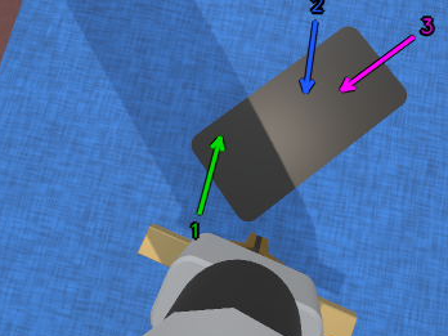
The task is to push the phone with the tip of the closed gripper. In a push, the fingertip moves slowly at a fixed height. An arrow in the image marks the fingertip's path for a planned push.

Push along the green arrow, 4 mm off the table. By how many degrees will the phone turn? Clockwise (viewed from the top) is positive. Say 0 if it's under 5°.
16
